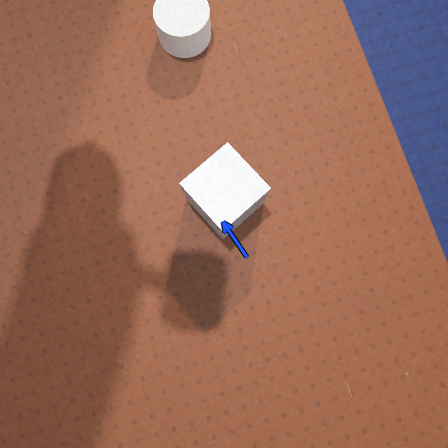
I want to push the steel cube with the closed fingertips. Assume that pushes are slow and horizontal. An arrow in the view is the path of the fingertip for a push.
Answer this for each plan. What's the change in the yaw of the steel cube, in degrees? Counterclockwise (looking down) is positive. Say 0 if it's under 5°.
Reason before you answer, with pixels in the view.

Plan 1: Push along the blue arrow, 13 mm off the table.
Center of mass: (225, 194)
Path: (246, 256) to (223, 222)
Looking along the push, its line passes 12 mm left of the center of mass.
Pushing on the left turns it clockwise.
Answer: -9
